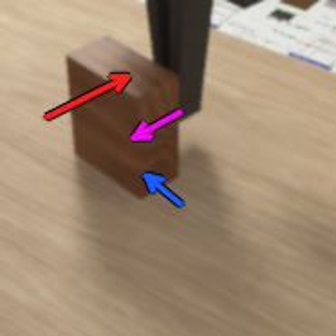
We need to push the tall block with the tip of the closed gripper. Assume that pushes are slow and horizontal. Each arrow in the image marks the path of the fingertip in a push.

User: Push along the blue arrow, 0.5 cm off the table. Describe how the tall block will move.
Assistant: It slides along with almost no turn.
